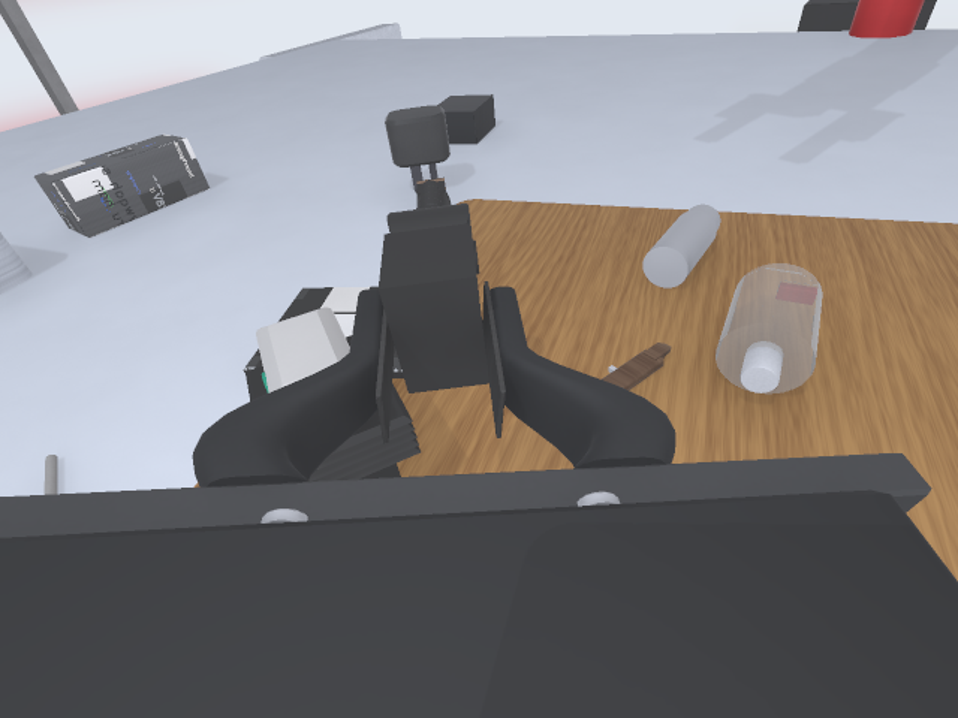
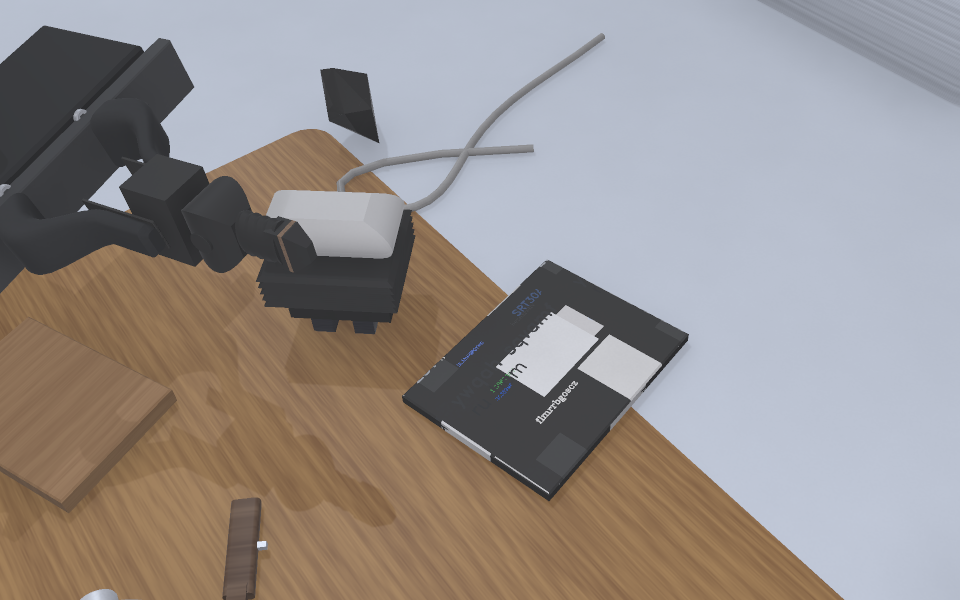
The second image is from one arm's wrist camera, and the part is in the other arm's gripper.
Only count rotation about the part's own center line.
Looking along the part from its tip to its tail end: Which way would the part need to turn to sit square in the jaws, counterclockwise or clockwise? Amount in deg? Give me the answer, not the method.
counterclockwise, 7 deg

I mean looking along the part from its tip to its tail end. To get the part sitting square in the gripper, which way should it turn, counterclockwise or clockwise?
counterclockwise
